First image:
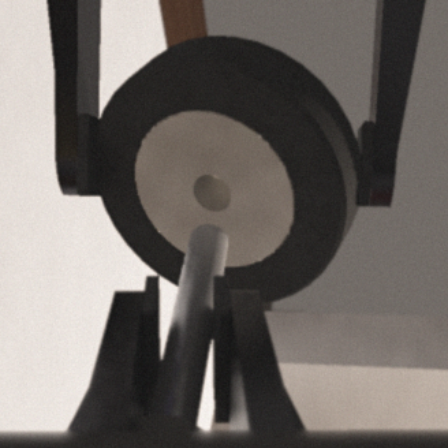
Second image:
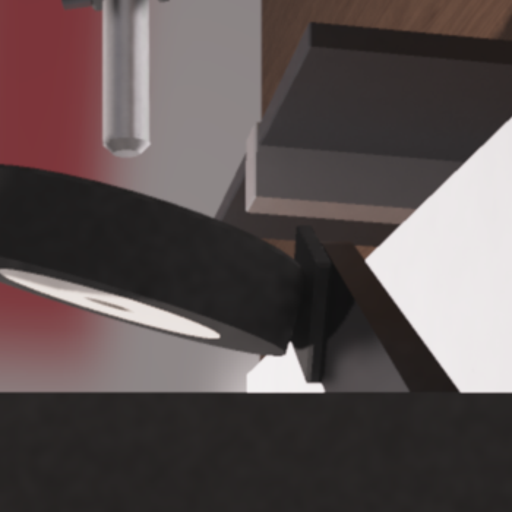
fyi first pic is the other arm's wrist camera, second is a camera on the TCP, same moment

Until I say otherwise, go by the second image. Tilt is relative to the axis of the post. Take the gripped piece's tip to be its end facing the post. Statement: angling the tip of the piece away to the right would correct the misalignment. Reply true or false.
false
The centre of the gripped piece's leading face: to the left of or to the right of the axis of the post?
Right
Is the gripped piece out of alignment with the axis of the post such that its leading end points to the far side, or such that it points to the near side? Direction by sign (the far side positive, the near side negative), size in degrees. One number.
-1.0
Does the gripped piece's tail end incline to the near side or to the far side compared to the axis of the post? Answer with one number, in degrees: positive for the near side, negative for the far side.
-1.0
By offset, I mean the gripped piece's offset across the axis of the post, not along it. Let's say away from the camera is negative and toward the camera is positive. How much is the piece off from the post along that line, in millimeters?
+1.9 mm
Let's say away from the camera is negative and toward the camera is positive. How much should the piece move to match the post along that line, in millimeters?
-1.9 mm
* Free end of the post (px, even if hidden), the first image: [209, 236]
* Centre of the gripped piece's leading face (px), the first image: [212, 193]
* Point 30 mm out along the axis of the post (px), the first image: [226, 151]
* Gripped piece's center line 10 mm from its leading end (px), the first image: [233, 168]
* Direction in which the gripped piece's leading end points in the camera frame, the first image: [-0.39, 0.58, -0.72]
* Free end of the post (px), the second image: [126, 153]
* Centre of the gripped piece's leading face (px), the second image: [132, 227]
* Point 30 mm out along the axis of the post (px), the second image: [126, 373]
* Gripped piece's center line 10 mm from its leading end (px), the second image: [110, 298]
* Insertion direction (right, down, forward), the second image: [0.00, -0.99, 0.14]
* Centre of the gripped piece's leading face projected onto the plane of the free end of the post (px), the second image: [131, 149]
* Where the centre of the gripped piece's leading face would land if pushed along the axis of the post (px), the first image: [205, 226]
